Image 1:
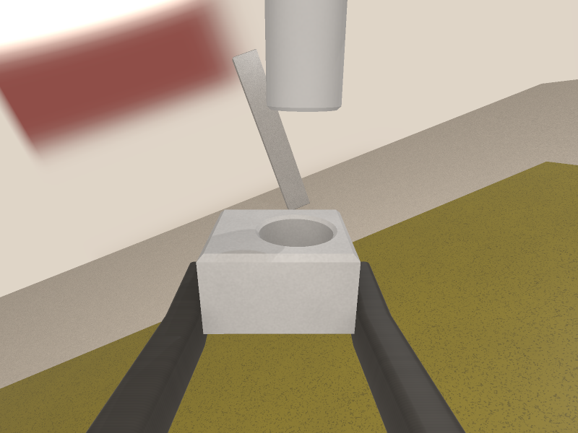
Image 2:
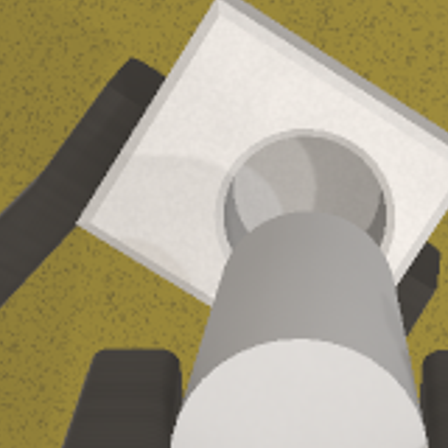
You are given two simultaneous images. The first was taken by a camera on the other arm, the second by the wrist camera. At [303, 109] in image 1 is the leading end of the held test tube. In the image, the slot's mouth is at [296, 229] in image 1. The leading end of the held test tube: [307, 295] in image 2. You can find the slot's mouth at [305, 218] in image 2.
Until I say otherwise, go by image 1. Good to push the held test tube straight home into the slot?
Not yet. Shift the held test tube 1.7 mm left. Then guide it straight in.
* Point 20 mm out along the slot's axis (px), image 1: [296, 167]
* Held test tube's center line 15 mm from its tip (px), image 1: [304, 50]
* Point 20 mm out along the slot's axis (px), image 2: [302, 249]
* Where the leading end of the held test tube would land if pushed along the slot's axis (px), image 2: [310, 230]
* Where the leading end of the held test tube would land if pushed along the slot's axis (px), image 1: [301, 230]
